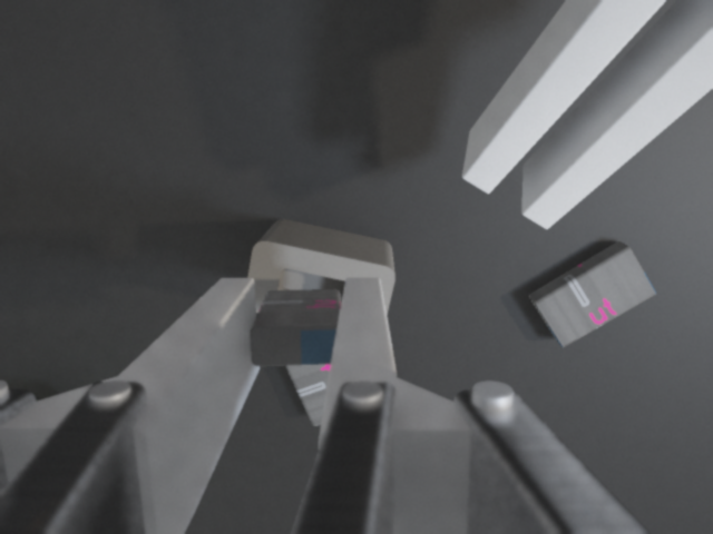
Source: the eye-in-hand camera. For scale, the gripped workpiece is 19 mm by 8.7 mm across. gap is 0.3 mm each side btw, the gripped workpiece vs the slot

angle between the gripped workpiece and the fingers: 7°
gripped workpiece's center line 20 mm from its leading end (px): (300, 327)
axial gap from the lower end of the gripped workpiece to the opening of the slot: 11.7 mm
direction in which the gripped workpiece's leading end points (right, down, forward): [-0.05, -0.18, 0.98]

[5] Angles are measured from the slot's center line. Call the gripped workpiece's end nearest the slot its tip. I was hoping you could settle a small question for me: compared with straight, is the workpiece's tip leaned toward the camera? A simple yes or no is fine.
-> No

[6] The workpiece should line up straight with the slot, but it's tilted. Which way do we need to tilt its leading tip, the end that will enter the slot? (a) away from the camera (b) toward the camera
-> b

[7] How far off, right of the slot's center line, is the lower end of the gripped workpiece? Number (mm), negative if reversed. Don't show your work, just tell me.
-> -1.1

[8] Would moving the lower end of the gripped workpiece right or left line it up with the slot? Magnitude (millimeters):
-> 1.1 mm right
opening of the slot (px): (313, 290)

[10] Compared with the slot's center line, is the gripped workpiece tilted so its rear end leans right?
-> yes

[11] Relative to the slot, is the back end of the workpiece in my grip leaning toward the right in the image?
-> Yes

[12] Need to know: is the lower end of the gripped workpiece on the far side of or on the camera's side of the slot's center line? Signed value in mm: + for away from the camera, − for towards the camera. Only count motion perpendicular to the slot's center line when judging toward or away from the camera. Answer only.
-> 0.9
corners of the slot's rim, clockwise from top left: (281, 267), (351, 282), (344, 313), (275, 298)
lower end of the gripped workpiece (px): (303, 305)

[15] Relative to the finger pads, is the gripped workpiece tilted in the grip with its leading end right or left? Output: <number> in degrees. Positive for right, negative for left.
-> -5

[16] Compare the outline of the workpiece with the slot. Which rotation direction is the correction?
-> Clockwise

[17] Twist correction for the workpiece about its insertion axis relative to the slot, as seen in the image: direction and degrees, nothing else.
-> clockwise 13°
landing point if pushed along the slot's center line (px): (308, 292)
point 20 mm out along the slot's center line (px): (304, 314)
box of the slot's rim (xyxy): [275, 267, 351, 313]
